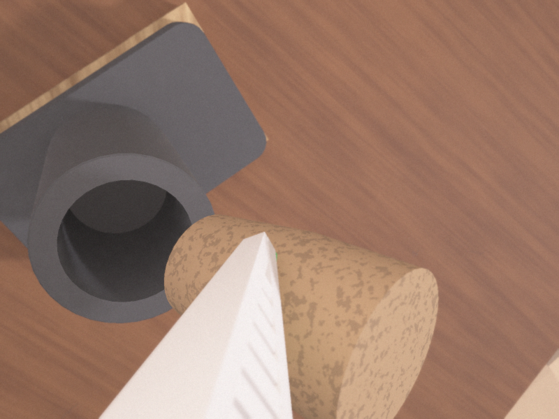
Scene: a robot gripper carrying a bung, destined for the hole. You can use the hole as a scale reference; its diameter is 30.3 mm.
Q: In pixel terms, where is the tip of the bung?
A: [207, 265]
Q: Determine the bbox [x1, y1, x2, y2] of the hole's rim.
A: [56, 180, 193, 301]
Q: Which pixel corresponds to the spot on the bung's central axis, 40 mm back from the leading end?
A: [364, 344]
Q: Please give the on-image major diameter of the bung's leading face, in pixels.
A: 108 px
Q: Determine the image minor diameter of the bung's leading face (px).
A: 71 px
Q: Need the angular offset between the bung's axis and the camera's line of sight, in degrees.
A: 48.8 degrees
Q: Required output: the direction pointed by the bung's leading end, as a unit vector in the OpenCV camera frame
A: [-0.76, -0.28, 0.59]
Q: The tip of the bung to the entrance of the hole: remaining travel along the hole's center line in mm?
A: 15.0 mm
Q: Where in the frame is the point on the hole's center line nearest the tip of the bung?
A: [133, 270]
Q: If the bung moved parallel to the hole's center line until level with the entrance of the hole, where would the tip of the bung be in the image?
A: [194, 239]
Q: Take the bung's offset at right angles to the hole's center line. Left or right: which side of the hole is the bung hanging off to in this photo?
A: right
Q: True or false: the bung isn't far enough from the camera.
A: False
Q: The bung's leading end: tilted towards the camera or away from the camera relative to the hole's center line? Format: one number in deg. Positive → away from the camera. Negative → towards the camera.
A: -11.1
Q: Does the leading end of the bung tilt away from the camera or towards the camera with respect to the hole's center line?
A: Towards
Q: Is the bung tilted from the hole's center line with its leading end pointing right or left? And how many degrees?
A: Left, 28.3 degrees
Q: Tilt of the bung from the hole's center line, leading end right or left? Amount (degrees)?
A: Left, 28.3 degrees
